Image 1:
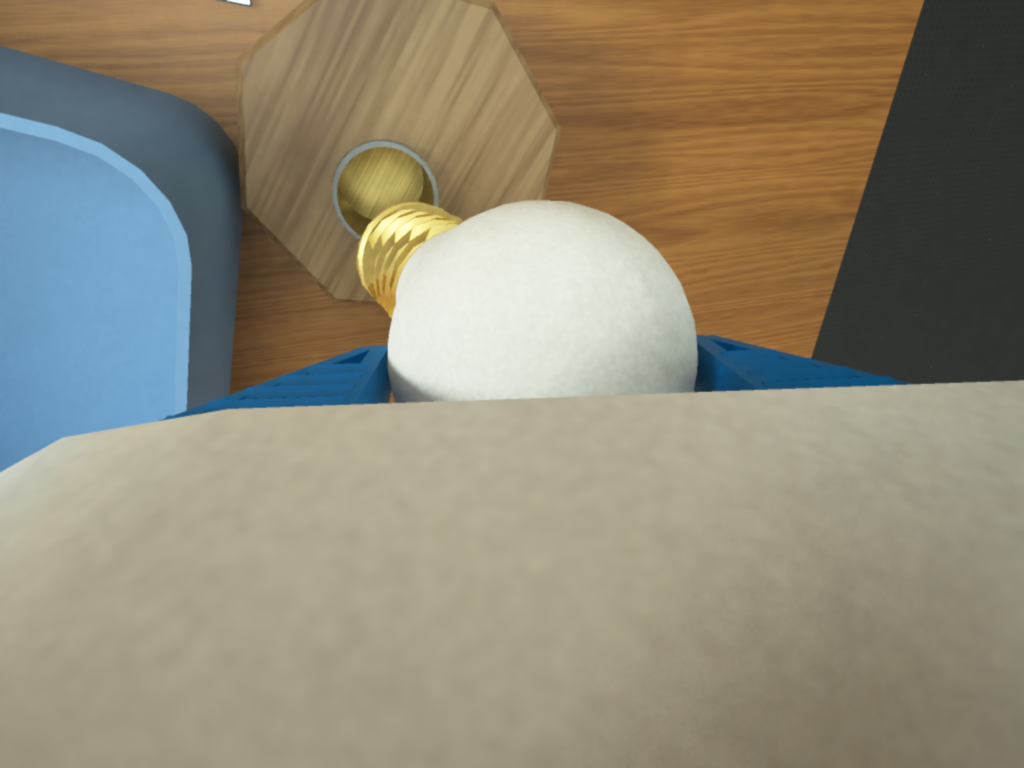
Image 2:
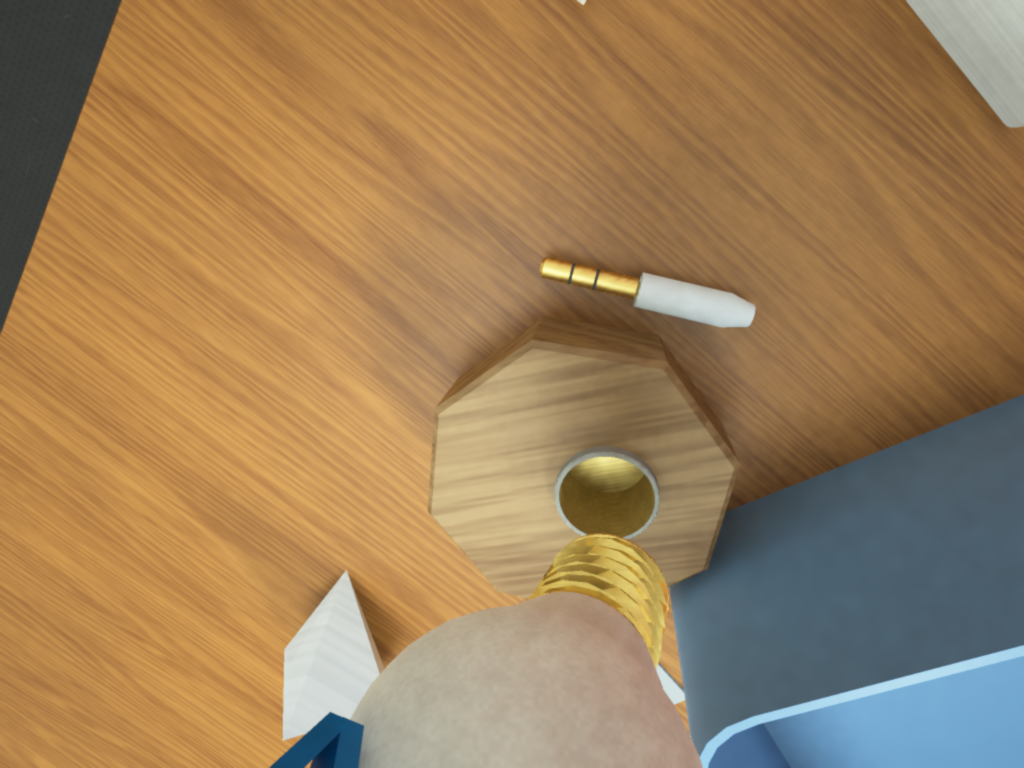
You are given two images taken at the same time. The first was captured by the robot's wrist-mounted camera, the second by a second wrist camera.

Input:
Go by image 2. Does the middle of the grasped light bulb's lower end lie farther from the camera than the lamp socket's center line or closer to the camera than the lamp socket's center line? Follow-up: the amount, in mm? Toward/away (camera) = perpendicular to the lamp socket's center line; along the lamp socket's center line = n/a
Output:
Closer, 4.3 mm

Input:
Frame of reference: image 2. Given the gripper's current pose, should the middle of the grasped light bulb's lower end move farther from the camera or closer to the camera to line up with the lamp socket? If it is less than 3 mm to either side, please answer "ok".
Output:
Farther

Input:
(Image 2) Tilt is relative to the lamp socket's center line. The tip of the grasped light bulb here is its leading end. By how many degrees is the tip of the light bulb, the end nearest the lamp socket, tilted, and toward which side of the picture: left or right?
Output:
12° to the right

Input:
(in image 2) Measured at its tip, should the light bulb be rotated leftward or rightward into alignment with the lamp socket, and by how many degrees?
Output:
Leftward, 12°

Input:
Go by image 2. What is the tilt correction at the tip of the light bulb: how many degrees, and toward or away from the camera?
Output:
11° toward the camera

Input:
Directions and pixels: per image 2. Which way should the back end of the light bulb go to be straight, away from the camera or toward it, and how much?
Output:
Away from the camera, 11 degrees.

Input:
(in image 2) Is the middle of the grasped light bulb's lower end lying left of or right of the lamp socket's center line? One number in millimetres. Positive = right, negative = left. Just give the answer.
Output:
0.9
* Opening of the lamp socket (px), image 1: (386, 197)
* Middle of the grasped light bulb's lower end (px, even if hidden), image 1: (410, 256)
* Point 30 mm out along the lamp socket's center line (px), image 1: (394, 227)
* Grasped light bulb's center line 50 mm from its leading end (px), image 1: (523, 343)
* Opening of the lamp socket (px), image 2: (606, 499)
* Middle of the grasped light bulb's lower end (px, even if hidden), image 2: (608, 586)
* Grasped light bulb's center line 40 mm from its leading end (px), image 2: (552, 722)
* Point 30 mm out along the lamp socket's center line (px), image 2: (605, 567)
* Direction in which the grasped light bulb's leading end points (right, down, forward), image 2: [0.37, -0.16, 0.92]
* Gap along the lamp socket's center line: 41.7 mm
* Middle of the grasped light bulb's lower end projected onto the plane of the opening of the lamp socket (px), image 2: (609, 486)
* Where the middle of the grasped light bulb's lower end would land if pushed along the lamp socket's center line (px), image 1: (396, 210)

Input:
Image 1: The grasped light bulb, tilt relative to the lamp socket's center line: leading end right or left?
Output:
Left

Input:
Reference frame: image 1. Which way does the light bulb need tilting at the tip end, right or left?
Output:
Right
